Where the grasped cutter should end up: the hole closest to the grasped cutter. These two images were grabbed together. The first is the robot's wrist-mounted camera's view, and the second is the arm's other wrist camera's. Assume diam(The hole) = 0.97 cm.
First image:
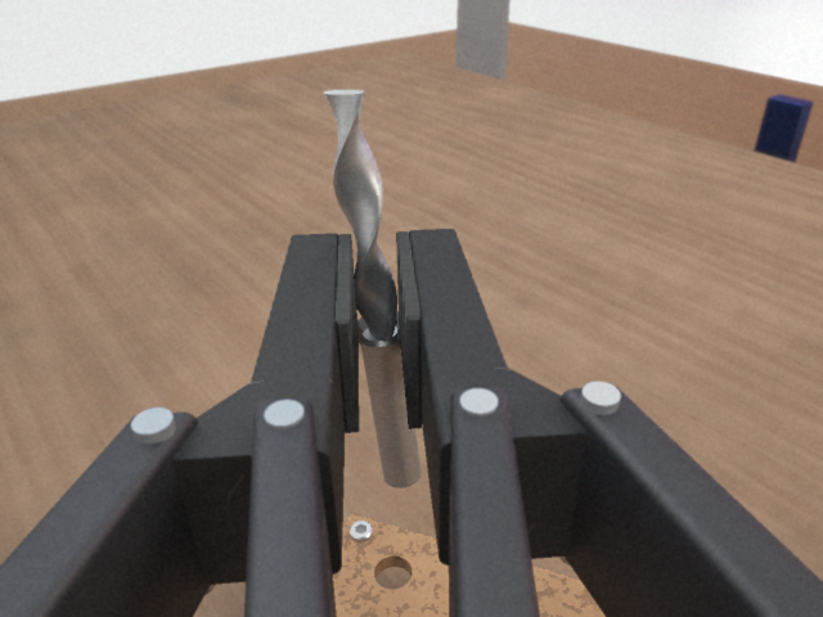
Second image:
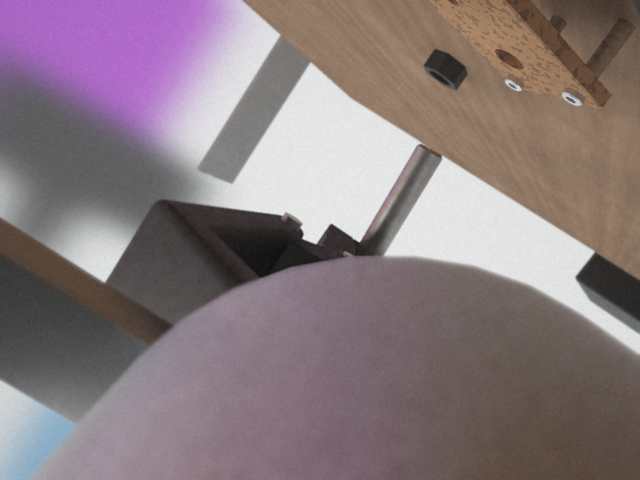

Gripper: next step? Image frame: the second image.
Swing the grasped cutter's rear end 4 degrees left and 6 degrees closer to the camera, pivoting on its leading end. Move the grasped cutter 0.003 m right. Then guide it straight in.
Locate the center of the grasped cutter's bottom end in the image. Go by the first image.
(402, 477)
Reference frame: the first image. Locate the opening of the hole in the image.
(393, 572)
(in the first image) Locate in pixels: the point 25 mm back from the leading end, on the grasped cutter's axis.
(388, 386)
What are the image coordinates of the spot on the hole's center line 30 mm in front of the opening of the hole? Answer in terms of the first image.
(389, 488)
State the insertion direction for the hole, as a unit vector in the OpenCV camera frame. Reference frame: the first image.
[0.00, 0.84, 0.54]
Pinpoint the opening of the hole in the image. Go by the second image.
(509, 59)
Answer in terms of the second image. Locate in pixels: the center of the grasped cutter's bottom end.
(431, 149)
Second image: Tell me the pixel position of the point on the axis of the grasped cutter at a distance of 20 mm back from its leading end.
(396, 207)
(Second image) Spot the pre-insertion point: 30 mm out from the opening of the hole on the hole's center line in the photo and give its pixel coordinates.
(446, 148)
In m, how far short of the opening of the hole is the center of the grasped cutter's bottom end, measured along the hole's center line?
0.033 m
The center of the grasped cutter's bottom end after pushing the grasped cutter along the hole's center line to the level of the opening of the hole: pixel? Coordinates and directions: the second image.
(499, 53)
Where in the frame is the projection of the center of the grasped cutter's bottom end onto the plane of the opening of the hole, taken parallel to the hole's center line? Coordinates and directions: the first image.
(405, 568)
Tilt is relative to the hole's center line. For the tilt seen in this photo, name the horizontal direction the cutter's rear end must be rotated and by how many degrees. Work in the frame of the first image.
Right, 5°
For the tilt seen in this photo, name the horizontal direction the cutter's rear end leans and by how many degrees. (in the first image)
Left, 5°
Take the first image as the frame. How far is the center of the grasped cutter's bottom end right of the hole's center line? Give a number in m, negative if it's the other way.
0.003
